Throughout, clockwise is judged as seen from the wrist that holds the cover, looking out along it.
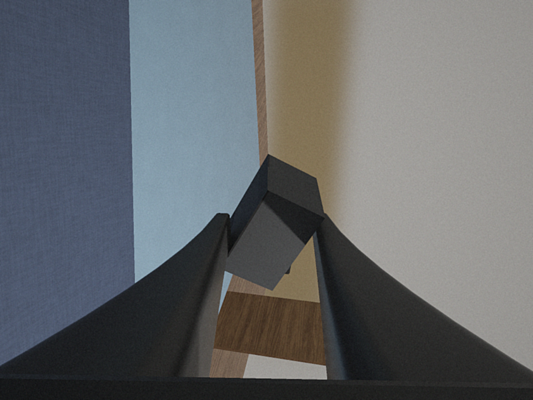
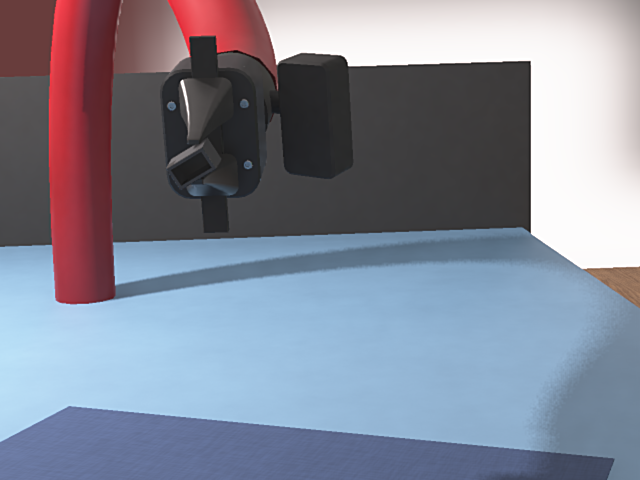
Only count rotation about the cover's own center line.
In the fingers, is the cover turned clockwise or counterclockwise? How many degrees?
29 deg clockwise
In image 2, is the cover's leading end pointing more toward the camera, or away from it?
Toward
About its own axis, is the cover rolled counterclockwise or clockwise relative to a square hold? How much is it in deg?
29 deg clockwise
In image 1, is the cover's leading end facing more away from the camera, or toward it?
Away
